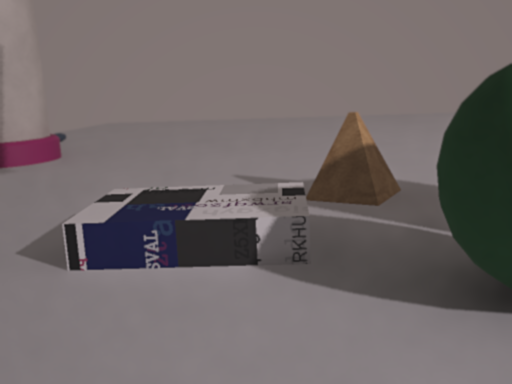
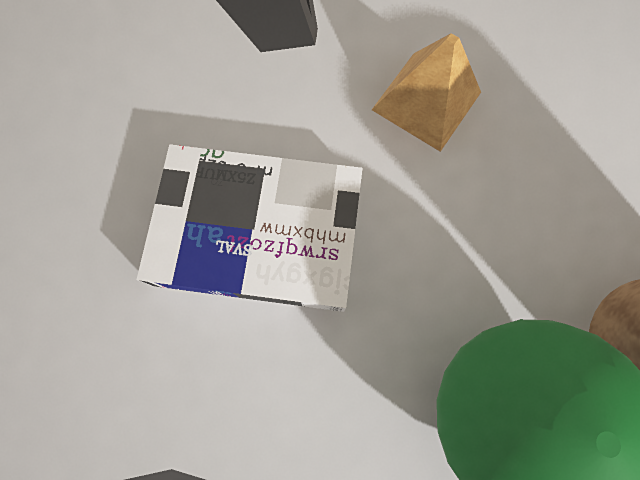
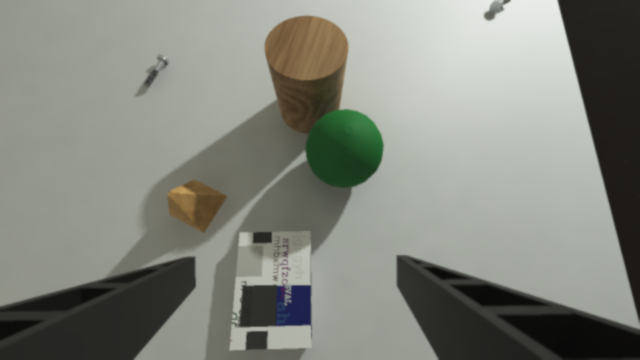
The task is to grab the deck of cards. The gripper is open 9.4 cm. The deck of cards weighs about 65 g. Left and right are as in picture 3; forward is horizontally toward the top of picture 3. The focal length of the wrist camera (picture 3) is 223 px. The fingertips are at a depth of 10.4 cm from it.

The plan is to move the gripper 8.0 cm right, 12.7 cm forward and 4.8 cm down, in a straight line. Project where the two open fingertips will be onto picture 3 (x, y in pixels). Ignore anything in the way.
[345, 105] and [455, 105]

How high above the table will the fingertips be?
4.8 cm

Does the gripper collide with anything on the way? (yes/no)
yes

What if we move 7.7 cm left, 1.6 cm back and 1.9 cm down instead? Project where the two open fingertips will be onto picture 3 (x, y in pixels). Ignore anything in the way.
[61, 301] and [242, 299]

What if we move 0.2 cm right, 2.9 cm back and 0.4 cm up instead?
[182, 349] and [410, 346]

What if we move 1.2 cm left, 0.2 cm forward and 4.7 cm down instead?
[214, 263] and [355, 261]

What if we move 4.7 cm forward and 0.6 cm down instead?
[215, 180] and [383, 179]

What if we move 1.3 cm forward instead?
[200, 243] and [393, 242]

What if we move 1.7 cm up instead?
[172, 275] and [410, 273]

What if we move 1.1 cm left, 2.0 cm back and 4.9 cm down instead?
[212, 298] and [357, 296]
